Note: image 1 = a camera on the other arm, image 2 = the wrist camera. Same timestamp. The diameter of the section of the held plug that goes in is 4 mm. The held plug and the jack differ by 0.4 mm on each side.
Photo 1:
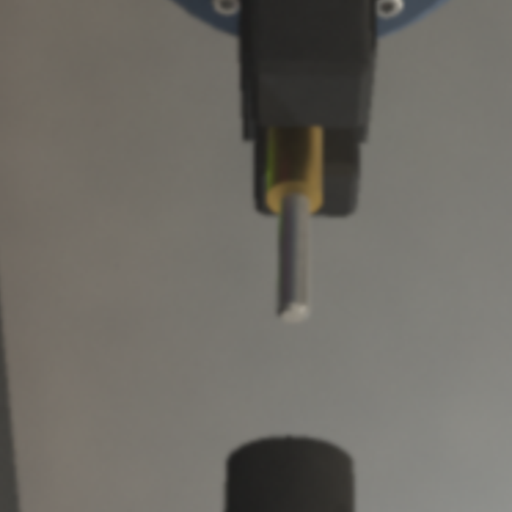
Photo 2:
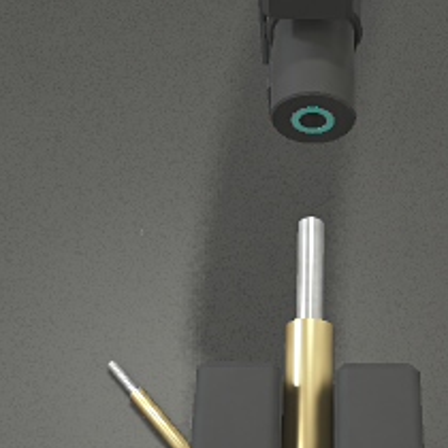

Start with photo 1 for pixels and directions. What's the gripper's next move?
It's lined up and straight, so guide it straight in.
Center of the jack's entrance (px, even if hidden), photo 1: [290, 462]
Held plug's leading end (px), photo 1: [292, 316]
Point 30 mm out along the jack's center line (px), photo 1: [293, 246]
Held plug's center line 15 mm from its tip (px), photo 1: [294, 218]
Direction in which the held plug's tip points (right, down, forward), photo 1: [-0.01, 0.89, -0.45]
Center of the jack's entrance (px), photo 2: [312, 120]
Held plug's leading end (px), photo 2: [311, 220]
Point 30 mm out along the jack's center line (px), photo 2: [310, 281]
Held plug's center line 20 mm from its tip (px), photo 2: [309, 340]
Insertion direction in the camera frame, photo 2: [0.00, -0.87, 0.49]
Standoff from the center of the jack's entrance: 19.6 mm
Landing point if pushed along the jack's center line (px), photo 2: [312, 120]
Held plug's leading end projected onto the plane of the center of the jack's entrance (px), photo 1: [290, 462]
